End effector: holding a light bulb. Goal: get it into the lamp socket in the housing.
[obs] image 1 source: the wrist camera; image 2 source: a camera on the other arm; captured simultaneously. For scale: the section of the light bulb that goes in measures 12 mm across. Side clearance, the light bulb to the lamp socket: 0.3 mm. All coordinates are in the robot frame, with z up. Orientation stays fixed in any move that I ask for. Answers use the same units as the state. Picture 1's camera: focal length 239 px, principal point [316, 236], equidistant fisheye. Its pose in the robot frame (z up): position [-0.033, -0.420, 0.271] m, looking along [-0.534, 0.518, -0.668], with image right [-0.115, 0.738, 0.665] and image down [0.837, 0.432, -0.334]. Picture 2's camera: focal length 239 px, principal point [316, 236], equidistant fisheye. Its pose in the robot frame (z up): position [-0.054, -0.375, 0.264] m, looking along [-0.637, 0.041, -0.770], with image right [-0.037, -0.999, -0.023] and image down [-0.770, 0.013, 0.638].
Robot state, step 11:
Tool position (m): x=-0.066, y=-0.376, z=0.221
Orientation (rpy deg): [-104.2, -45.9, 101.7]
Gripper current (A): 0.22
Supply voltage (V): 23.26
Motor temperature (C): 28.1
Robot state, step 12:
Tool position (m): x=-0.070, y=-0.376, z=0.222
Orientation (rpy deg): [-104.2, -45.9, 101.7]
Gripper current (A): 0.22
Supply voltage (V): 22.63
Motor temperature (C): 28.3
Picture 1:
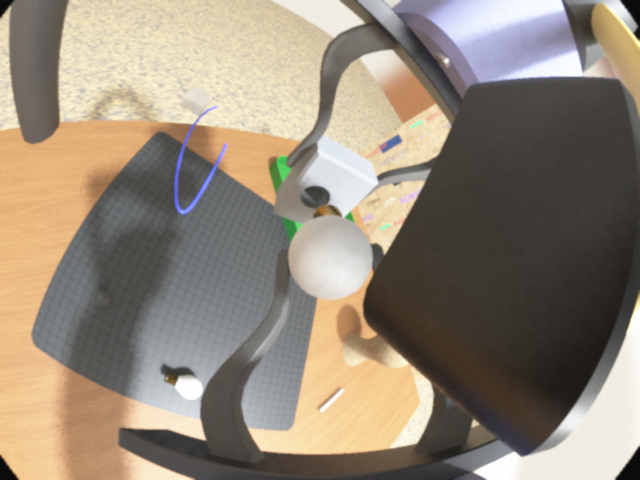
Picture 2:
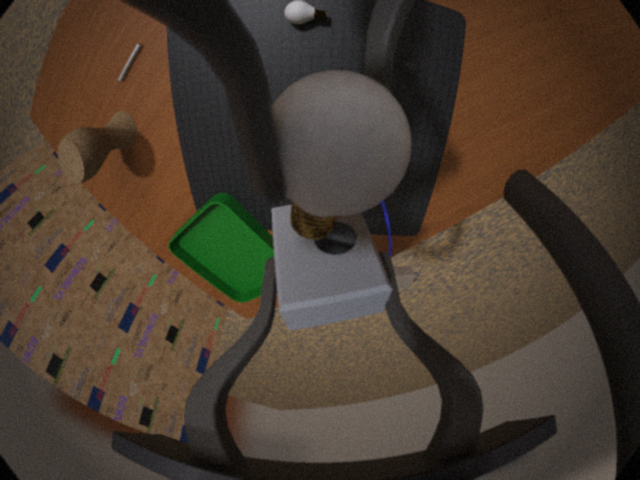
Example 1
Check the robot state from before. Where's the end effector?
x=-0.070, y=-0.376, z=0.222
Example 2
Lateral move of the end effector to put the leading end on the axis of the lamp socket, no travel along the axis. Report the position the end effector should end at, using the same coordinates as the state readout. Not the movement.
x=-0.070, y=-0.382, z=0.222
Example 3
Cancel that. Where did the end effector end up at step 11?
x=-0.066, y=-0.376, z=0.221
